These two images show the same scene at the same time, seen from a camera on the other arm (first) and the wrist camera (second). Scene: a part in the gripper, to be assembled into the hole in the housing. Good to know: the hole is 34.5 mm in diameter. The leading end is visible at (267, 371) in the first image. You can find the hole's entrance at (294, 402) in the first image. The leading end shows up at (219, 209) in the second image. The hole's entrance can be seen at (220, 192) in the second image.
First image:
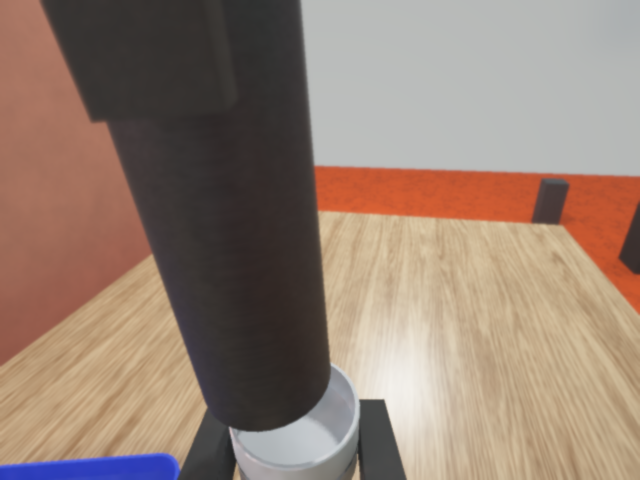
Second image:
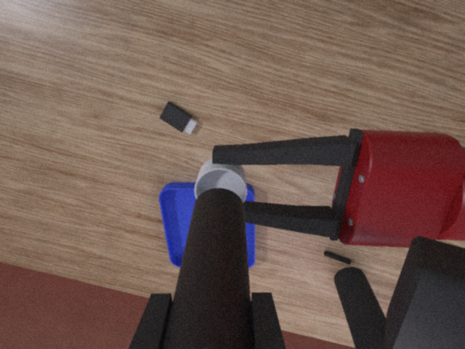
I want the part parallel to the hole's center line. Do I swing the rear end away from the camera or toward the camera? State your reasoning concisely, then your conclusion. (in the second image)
Leading end at (219, 209)
50 mm back along its center line: (214, 267)
If it were straight, that would be at (212, 263)
The difference has a component of 3.6 px away from the camera
At about 1.52 px/mm, that's 3.6 / 1.52 = 2.4 mm
Its rear end leans asin(2.4 / 50) = 3° that way, so its leading end points toward the camera
So: toward

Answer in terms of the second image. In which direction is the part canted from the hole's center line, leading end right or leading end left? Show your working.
Leading end at (219, 209)
50 mm back along its center line: (214, 267)
If it were straight, that would be at (212, 263)
The difference has a component of 2.8 px right
At about 1.99 px/mm, that's 2.8 / 1.99 = 1.4 mm
Its rear end leans asin(1.4 / 50) = 2° that way, so its leading end points left
So: left

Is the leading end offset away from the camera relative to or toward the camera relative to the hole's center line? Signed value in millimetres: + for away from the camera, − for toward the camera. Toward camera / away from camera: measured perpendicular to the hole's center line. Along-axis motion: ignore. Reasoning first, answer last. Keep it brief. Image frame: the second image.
The second image: leading end at (219, 209), hole at (220, 192)
The first image: leading end at (267, 371), hole at (294, 402)
Let g be the gap along the axis, d the offset away from the second image's camera, and s the offset to the right in the second image
s ≈ 0.5 mm
In the second image it looks 11.6 mm out along the axis: 0.48 g + 0.88 d = 11.6
In the first image it looks -6.3 mm across the axis (right is positive): -0.97 d - 0.23 s = -6.3
Solving: g = 12.5 mm, d = 6.4 mm
So: 6.4
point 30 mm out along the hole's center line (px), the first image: (287, 321)
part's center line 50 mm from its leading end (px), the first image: (232, 200)
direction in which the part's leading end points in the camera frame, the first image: [0.07, 0.86, 0.50]
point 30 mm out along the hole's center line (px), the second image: (217, 216)
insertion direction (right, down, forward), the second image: [0.02, -0.42, 0.91]
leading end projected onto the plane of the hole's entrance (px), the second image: (220, 200)
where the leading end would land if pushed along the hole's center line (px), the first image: (271, 402)
